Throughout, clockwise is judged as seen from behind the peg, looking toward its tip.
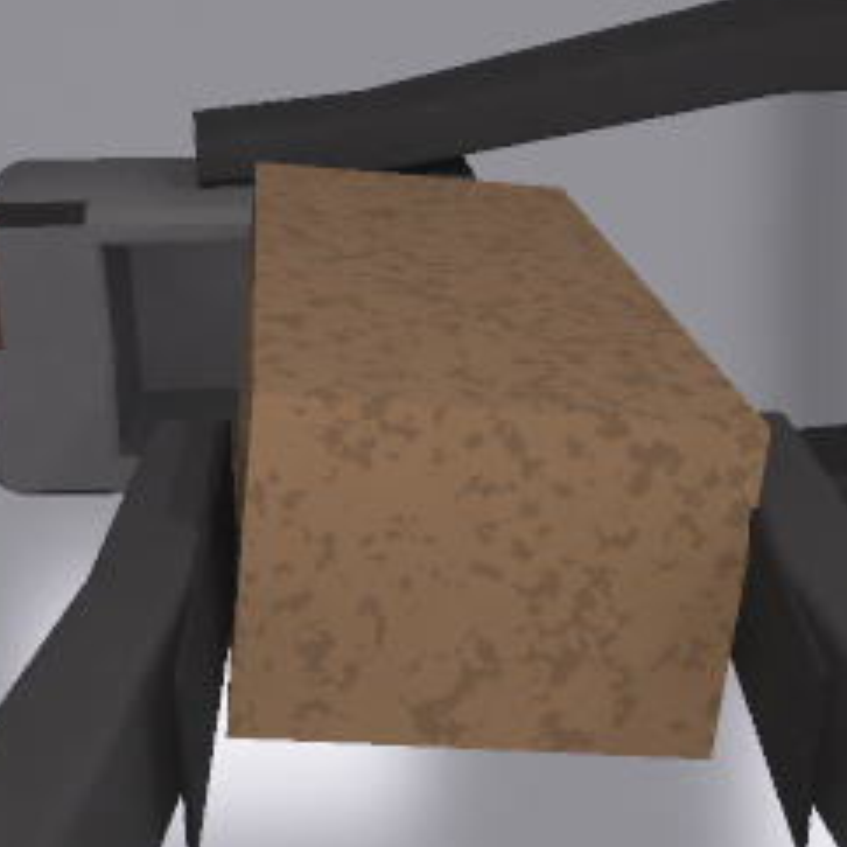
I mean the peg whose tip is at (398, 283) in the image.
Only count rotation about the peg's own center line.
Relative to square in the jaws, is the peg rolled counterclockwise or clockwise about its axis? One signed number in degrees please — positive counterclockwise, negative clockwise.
-6
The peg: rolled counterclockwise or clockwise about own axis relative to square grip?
Clockwise
